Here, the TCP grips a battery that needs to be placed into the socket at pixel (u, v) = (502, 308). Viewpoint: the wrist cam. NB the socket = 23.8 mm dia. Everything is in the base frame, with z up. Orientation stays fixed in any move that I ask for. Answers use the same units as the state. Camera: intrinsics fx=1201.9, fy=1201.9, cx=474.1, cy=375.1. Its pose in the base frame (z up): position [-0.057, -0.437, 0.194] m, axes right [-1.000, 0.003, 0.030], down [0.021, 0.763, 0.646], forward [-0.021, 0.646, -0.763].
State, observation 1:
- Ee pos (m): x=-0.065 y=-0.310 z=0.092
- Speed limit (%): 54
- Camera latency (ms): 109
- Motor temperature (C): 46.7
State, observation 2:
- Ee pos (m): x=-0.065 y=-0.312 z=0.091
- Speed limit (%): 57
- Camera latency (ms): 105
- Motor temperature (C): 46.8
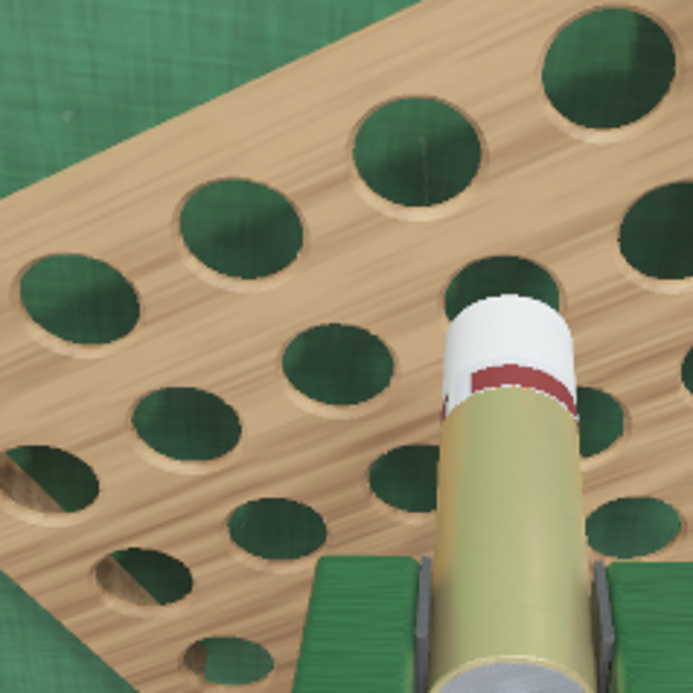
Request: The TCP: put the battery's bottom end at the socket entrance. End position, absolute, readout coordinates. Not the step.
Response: x=-0.066 y=-0.290 z=0.052
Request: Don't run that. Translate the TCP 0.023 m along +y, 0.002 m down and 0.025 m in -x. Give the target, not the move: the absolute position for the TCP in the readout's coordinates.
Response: x=-0.090 y=-0.289 z=0.089
